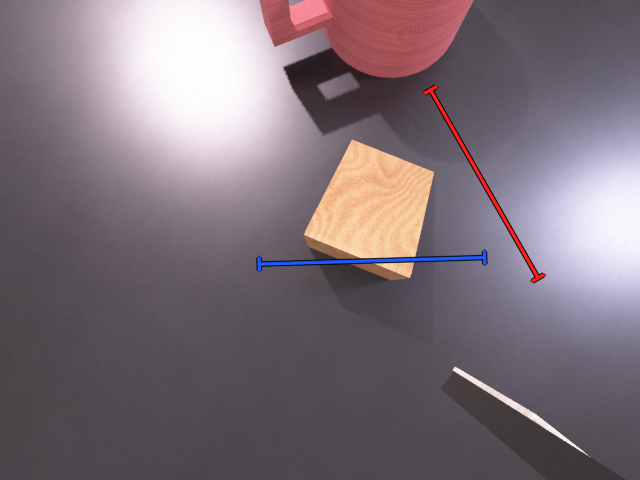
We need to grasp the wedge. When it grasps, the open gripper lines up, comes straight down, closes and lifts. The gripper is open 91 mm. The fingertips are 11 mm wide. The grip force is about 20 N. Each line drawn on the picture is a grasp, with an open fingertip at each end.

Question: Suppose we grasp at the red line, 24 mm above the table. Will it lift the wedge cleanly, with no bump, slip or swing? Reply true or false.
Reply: false
